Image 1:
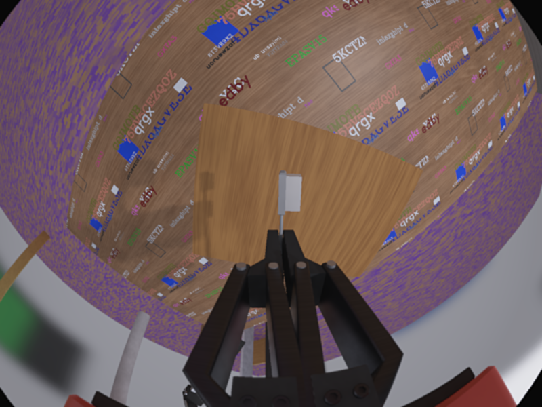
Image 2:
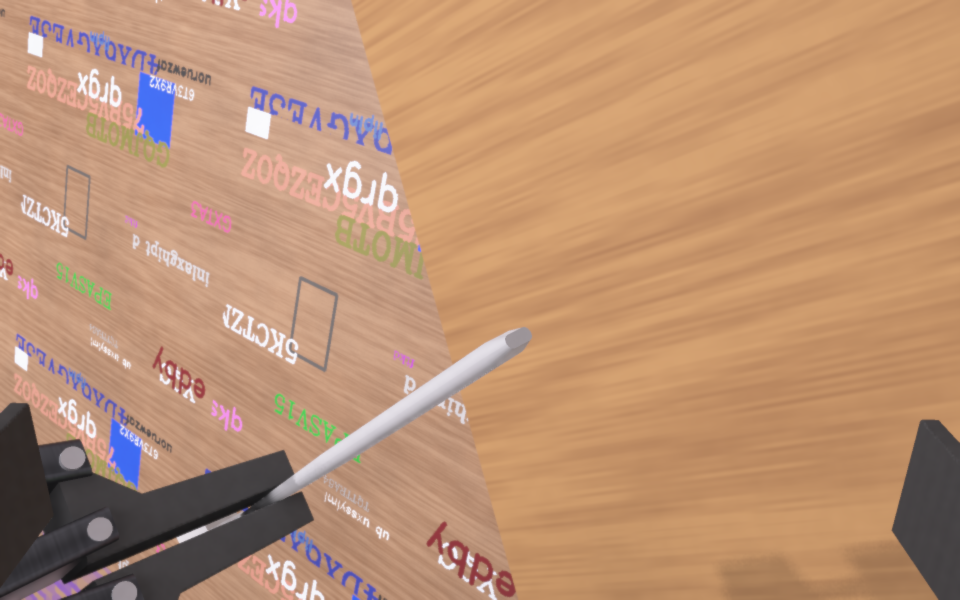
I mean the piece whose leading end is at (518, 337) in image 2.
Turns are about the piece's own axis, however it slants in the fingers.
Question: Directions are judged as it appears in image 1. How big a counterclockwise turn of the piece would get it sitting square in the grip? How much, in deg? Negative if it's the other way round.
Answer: 6

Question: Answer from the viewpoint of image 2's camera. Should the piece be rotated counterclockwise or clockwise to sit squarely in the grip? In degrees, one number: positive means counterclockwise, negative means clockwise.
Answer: -6

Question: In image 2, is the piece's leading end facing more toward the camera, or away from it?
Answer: toward
